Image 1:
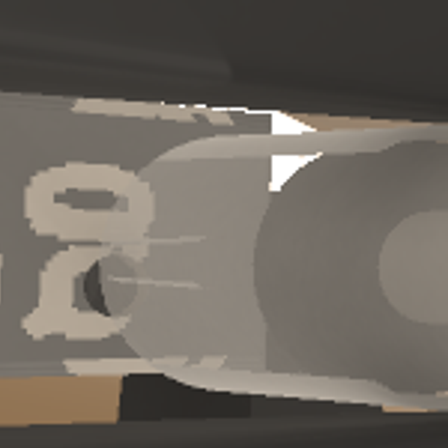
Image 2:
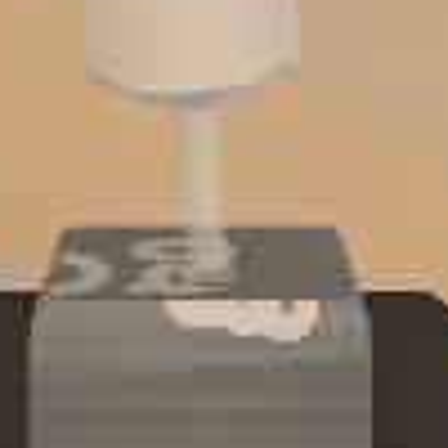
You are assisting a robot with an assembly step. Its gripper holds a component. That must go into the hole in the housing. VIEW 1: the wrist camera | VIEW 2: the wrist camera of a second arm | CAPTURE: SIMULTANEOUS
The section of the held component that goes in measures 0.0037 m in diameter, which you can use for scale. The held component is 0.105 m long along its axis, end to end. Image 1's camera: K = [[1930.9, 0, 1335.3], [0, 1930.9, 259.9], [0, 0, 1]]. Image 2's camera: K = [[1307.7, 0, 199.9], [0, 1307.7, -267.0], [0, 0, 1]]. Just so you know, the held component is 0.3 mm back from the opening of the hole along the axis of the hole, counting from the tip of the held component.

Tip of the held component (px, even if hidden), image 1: (120, 261)
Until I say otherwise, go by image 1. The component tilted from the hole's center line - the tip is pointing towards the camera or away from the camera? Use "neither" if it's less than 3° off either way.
Away
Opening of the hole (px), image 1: (116, 285)
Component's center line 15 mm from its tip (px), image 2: (194, 82)
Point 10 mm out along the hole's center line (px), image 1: (197, 289)
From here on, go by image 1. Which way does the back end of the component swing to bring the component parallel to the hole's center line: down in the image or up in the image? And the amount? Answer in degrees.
0°
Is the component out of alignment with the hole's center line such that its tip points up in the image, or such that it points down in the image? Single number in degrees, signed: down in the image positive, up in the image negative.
0
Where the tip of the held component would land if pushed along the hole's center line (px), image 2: (208, 267)
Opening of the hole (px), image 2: (207, 275)
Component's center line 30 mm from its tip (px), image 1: (349, 265)
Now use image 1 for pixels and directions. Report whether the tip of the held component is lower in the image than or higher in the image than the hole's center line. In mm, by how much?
Higher, 1.8 mm
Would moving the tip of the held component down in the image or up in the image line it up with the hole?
Down
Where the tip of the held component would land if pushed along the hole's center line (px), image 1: (118, 261)
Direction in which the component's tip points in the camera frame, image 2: [0.08, 1.00, -0.05]
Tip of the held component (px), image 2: (208, 264)
